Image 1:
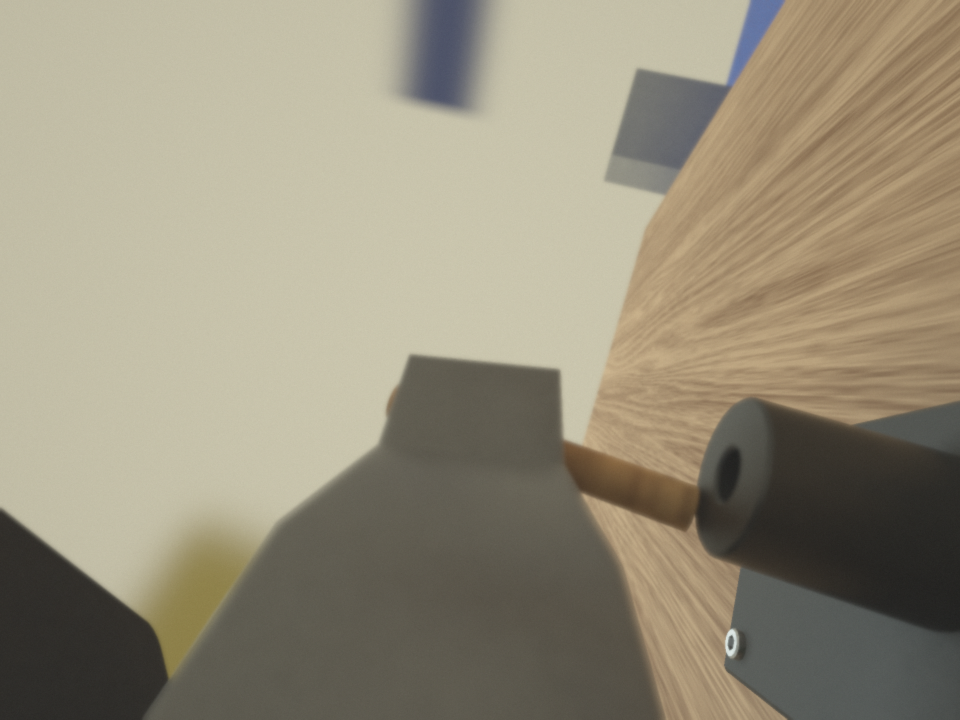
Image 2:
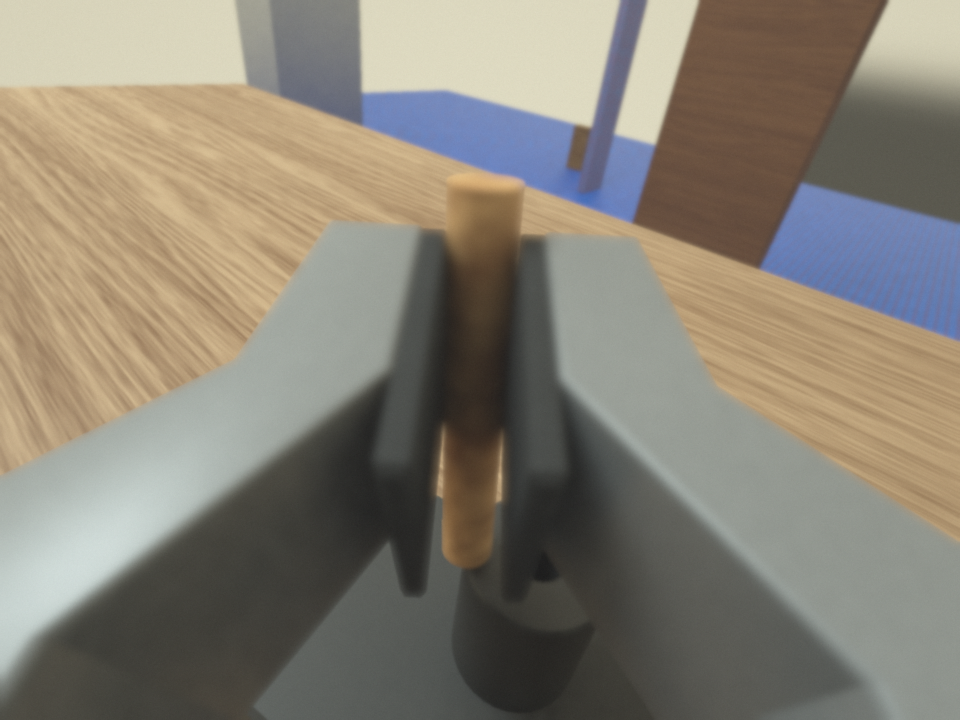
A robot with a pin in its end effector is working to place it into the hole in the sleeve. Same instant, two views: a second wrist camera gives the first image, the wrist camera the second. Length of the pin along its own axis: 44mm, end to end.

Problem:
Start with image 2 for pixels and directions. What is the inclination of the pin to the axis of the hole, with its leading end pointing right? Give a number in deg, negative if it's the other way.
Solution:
5
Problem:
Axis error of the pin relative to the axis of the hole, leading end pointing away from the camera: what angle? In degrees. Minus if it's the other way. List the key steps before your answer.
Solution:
If it were straight, the pin would be seen about 33° from end-on
It's seen about 38° from end-on
Its back end leans 38 - 33 = 5° away from the camera, so its leading end points toward the camera
=> -5
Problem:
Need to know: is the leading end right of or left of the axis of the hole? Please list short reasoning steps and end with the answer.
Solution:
Leading end at [467, 546], hole at [540, 555]
Gap along the axis ≈ 0.5 mm
Pushed straight in, it lands at [466, 548]
Its miss has a component of 73.2 px left
Scale that way ≈ 8.01 px/mm
Offset = 73.2 / 8.01 = 9.1 mm
=> Left
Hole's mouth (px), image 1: [726, 473]
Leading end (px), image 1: [690, 508]
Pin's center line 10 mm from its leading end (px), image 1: [615, 481]
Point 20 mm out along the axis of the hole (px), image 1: [561, 422]
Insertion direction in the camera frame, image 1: [0.95, 0.28, -0.15]
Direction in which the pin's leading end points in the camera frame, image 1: [0.92, 0.29, -0.26]
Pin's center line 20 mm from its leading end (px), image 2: [473, 419]
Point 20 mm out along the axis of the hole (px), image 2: [575, 444]
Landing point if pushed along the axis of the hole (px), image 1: [694, 509]
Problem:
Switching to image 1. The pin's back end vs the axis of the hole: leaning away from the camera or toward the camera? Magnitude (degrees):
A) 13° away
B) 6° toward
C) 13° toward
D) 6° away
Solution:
D
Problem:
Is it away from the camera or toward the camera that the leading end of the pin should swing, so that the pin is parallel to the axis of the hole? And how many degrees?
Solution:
6° away
